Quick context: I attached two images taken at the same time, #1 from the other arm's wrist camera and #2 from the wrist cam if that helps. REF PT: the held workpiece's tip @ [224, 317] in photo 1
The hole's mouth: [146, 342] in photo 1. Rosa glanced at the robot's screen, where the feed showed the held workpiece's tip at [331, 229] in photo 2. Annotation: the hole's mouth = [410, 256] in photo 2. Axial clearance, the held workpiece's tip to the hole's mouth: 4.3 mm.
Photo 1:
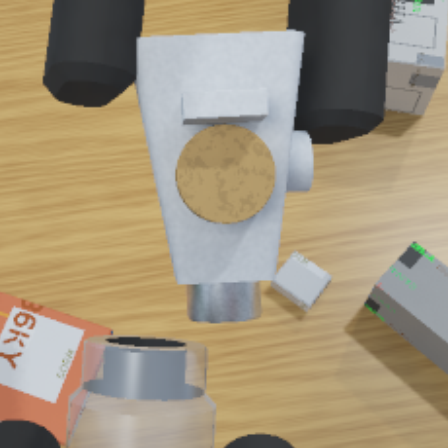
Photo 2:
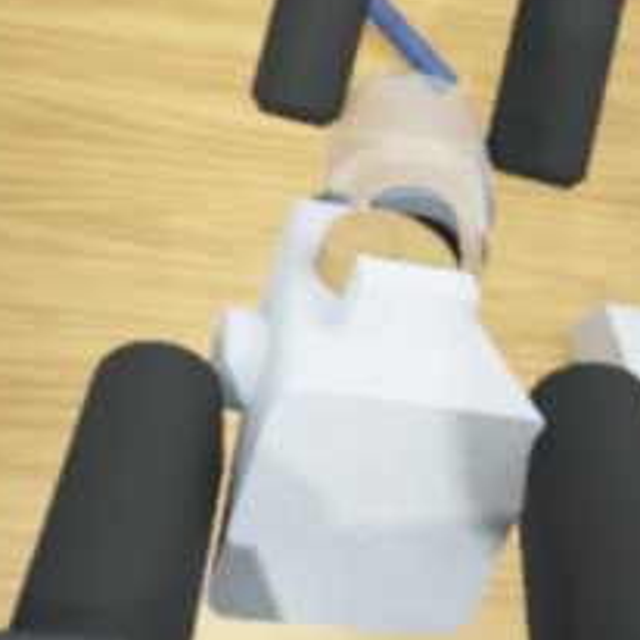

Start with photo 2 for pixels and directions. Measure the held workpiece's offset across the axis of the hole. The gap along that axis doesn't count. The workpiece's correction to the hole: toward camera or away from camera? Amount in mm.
Away from camera, 7.3 mm.
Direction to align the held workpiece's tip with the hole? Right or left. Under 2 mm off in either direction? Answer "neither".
right
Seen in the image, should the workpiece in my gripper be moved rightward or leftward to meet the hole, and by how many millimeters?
Rightward, 8.5 mm
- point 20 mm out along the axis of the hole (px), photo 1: [154, 199]
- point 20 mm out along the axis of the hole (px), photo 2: [420, 396]
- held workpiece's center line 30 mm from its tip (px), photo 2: [367, 460]
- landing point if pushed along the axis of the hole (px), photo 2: [331, 204]
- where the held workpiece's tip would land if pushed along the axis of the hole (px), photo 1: [223, 350]
